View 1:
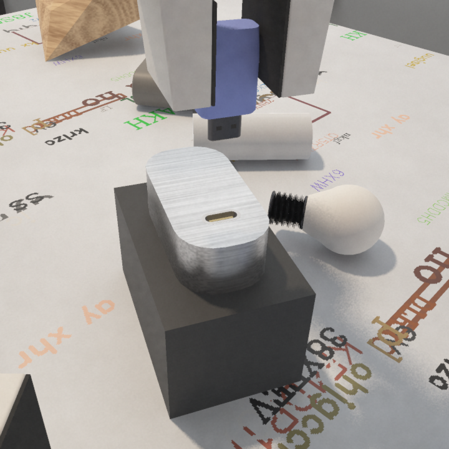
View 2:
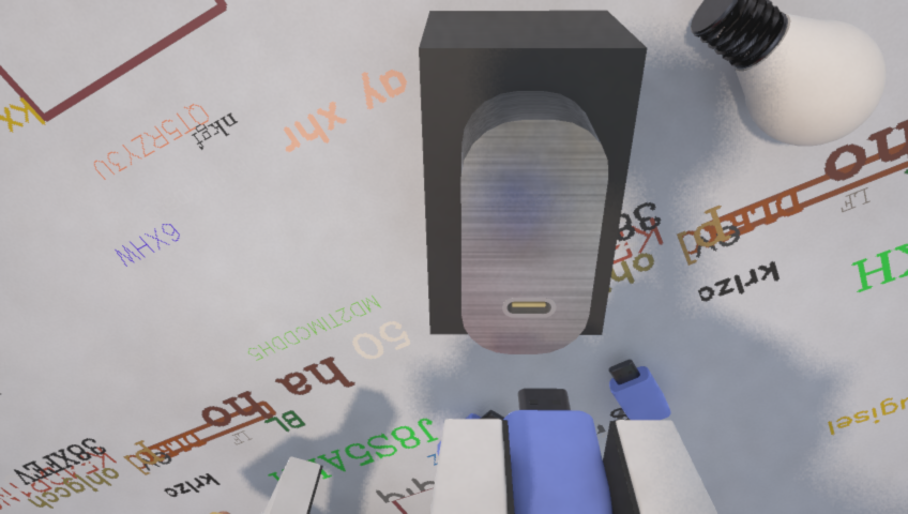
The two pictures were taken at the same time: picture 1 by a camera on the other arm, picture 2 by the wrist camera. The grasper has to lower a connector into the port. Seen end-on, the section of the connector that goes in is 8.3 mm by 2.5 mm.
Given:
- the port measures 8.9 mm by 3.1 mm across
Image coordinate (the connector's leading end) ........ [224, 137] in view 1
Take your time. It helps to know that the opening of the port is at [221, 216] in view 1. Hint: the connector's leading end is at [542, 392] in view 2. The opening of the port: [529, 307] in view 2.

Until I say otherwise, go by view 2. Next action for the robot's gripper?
It's lined up and straight, so slide it straight in.
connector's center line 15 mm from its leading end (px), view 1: [226, 77]
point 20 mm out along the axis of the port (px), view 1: [223, 150]
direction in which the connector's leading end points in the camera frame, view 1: [-0.03, 0.80, 0.60]
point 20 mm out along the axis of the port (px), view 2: [539, 378]
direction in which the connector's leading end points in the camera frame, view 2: [0.01, -0.54, 0.84]
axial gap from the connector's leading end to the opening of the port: 23.5 mm
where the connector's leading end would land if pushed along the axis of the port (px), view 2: [530, 307]
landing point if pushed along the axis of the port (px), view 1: [221, 216]
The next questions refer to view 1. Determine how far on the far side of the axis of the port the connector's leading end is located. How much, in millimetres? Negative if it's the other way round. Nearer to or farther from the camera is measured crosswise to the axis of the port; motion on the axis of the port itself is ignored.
0.1
